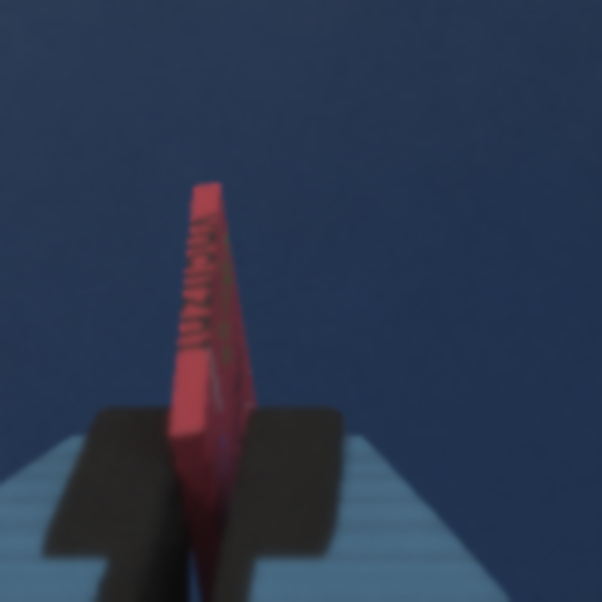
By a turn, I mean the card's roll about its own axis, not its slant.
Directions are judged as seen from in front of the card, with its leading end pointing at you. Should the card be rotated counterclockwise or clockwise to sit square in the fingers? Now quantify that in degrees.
counterclockwise, 7°
